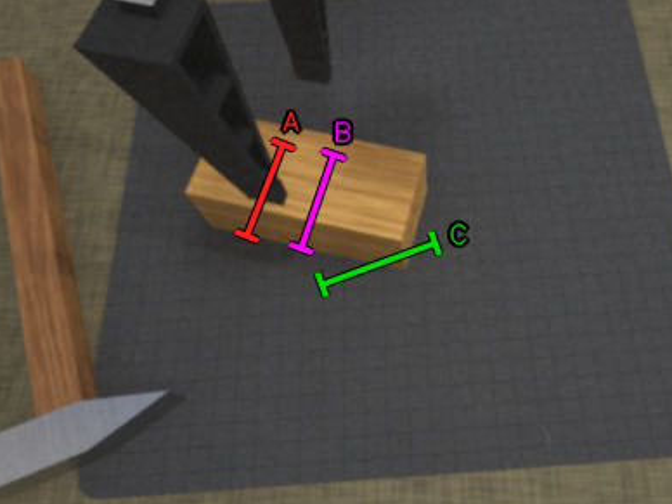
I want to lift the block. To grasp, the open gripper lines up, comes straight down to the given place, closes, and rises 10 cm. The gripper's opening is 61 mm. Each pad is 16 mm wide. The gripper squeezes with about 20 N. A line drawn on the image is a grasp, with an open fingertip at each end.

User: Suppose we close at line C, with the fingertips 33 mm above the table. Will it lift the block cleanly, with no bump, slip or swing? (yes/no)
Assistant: no
